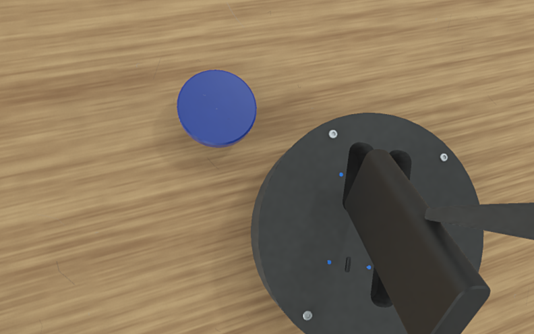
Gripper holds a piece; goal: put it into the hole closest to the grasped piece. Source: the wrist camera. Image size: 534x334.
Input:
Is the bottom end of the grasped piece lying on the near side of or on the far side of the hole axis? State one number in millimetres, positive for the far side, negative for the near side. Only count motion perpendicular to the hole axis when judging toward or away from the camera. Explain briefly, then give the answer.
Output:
Tip at (366, 180), hole at (359, 177)
Gap along the axis ≈ 19.4 mm
Pushed straight in, it lands at (353, 184)
Its miss has a component of 7.7 px to the near side
Scale that way ≈ 1.71 px/mm
Offset = 7.7 / 1.71 = 4.5 mm
Answer: -4.5
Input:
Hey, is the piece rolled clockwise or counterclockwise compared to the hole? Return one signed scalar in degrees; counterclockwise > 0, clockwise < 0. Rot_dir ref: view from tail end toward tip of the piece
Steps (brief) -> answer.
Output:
Across its tip, its midline runs from (353, 209) to (380, 149)
Matched to the hole, that would run from (352, 209) to (380, 149)
So it's rolled about 1° counterclockwise
Answer: 1
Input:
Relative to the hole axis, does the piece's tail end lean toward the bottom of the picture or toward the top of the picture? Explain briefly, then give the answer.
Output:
Tip at (366, 180)
50 mm back along its center line: (408, 251)
If it were straight, that would be at (413, 167)
The difference has a component of 81.8 px toward the bottom of the picture
At about 2.54 px/mm, that's 81.8 / 2.54 = 32.2 mm
Its tail end leans asin(32.2 / 50) = 40° that way, so its tip points toward the top of the picture
Answer: Down
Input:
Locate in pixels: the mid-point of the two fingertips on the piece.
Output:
(422, 283)
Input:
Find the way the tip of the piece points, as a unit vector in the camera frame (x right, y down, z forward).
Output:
[-0.27, -0.57, 0.78]
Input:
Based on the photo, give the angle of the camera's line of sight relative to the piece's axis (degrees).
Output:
42°
